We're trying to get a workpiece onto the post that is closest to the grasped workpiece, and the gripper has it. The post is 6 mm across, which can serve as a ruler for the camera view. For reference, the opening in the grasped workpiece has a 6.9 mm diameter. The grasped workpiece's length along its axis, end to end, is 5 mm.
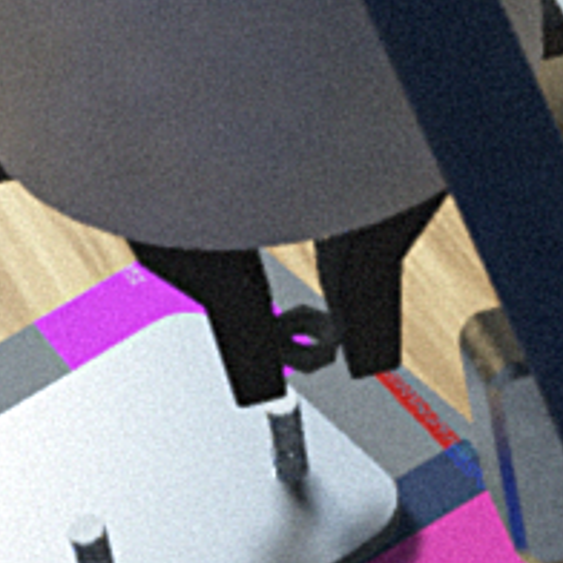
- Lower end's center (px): (303, 351)
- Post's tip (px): (280, 400)
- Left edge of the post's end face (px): (262, 403)
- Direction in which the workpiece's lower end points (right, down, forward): [-0.17, 0.78, 0.60]
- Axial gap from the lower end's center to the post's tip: 10.3 mm
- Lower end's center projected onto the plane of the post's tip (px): (309, 395)
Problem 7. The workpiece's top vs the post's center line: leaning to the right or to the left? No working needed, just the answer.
Right
